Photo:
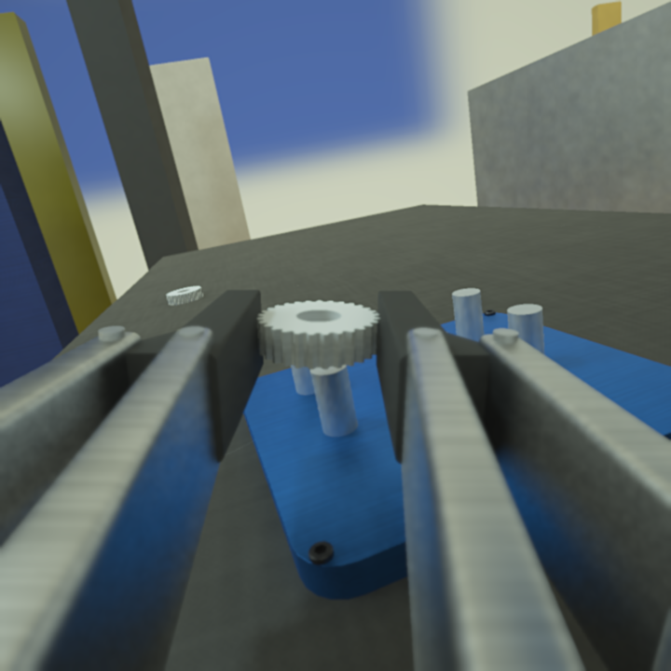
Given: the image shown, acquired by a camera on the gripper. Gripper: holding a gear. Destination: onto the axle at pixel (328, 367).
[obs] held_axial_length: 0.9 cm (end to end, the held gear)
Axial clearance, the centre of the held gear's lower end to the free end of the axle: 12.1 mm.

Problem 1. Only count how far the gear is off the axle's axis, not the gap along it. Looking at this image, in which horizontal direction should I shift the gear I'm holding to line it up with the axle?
To the right.
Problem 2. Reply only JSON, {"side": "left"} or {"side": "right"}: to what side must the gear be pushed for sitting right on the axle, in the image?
{"side": "right"}
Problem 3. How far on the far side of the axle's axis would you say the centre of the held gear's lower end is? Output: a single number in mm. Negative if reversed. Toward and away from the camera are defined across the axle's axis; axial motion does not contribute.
-14.0
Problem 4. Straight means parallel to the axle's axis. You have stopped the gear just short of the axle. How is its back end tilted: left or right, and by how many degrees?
Right, 10.5°
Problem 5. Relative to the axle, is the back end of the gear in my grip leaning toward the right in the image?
Yes
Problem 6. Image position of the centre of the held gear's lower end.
(319, 347)
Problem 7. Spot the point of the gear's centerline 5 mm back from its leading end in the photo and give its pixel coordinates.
(319, 330)
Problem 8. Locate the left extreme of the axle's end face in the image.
(310, 370)
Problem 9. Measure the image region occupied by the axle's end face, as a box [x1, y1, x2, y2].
[310, 359, 346, 374]
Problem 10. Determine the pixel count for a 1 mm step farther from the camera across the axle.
1.2
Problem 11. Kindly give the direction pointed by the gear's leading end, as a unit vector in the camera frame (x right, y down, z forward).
[-0.01, 0.95, 0.31]
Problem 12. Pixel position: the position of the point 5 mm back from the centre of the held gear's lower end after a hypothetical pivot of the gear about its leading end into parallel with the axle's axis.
(315, 330)
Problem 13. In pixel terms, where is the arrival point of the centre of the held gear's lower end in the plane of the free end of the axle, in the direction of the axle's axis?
(326, 385)
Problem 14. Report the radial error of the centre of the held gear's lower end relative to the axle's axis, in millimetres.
14.1
